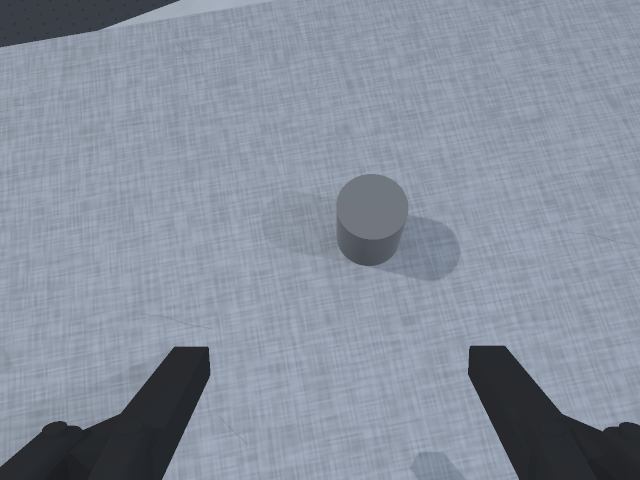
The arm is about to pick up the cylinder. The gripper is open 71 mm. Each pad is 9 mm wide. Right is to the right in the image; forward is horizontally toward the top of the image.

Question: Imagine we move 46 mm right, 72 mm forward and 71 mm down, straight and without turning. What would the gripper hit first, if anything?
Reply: The cylinder

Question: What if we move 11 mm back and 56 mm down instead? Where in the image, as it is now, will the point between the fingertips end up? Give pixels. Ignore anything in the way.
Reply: [338, 416]

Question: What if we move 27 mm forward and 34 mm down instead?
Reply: [337, 298]
